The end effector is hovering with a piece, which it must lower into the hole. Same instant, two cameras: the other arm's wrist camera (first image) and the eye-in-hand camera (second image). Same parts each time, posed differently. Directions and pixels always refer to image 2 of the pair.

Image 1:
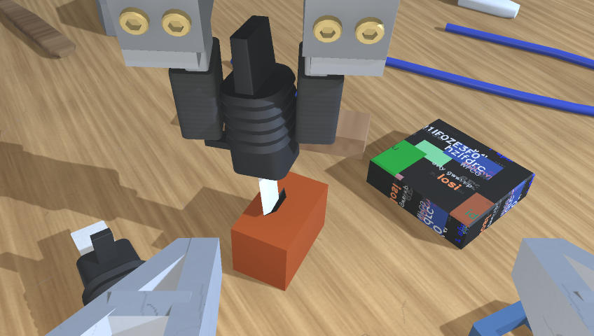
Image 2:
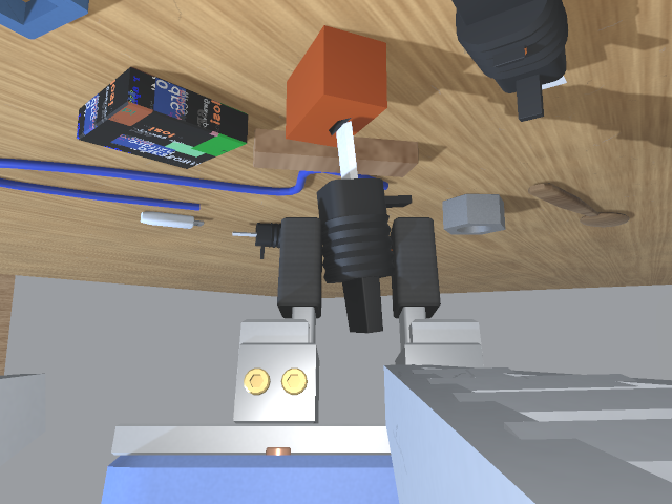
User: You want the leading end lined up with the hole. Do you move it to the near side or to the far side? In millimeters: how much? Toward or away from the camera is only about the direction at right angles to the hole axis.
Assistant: Far side, 2.6 mm

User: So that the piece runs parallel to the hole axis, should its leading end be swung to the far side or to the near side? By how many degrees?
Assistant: Far side, 3°
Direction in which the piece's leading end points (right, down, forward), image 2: [-0.11, -0.99, 0.11]

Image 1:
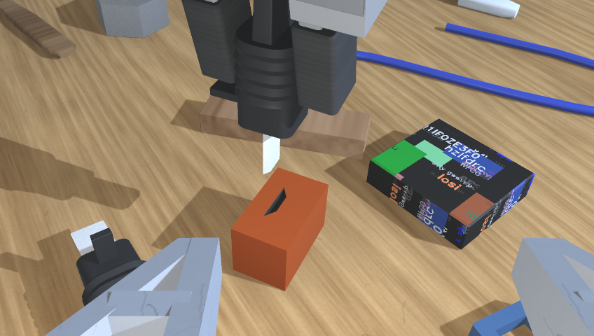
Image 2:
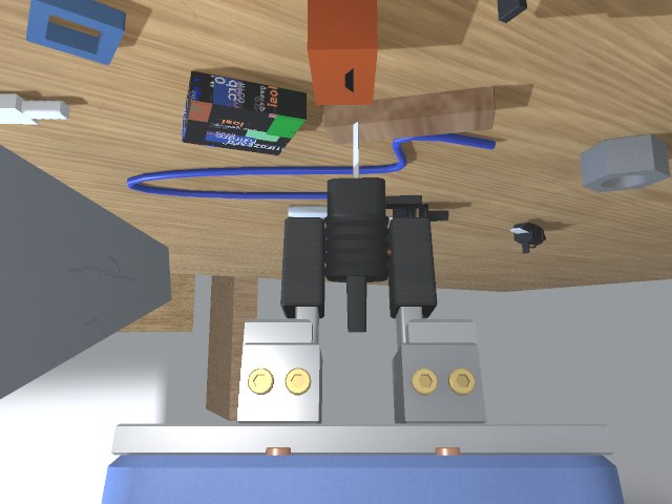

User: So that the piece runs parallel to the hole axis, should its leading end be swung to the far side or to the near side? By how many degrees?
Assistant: 0°
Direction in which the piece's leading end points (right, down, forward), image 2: [0.00, -0.99, 0.16]

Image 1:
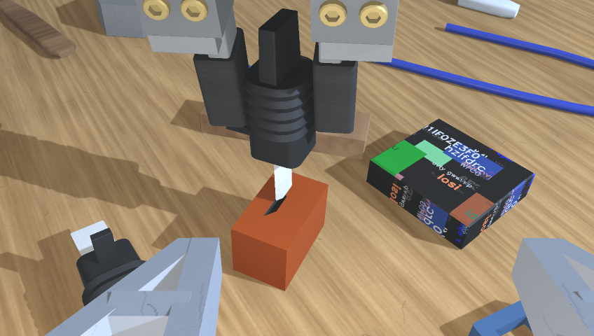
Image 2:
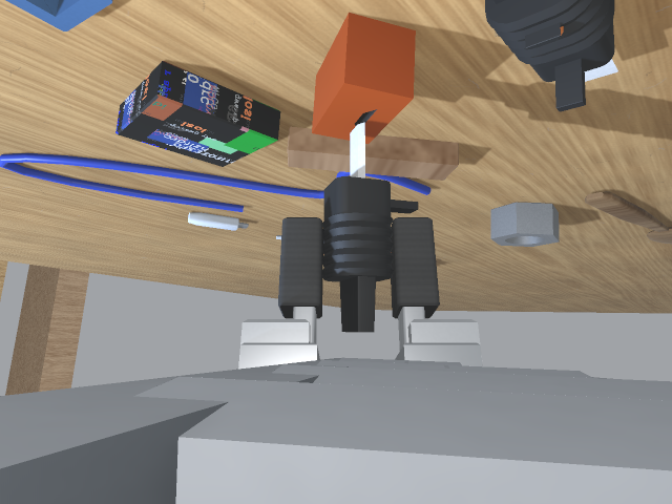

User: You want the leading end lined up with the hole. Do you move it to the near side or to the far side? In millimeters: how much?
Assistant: Near side, 4.5 mm

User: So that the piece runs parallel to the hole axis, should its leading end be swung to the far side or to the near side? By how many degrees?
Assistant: Far side, 1°
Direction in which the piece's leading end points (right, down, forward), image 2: [0.00, -0.99, 0.16]

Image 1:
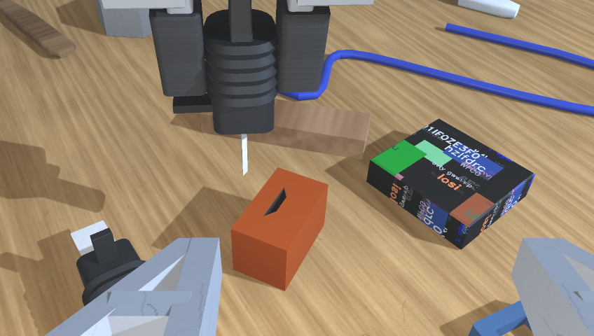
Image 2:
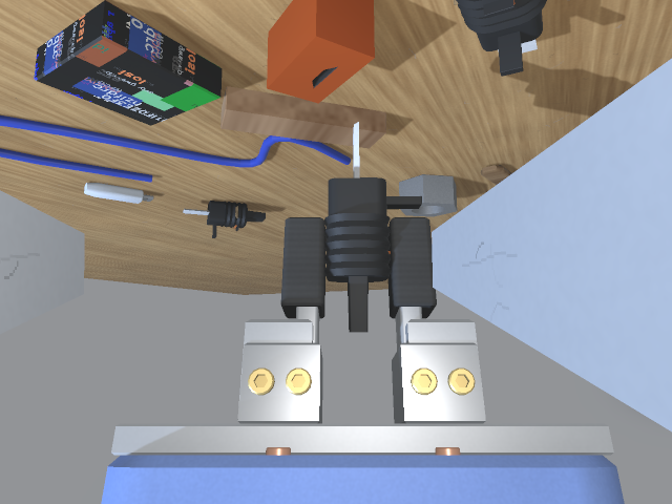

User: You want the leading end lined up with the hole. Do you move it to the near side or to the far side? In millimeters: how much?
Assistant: Near side, 0.5 mm

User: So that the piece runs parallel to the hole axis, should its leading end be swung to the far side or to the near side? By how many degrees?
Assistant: 0°
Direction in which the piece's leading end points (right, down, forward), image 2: [0.00, -0.99, 0.17]
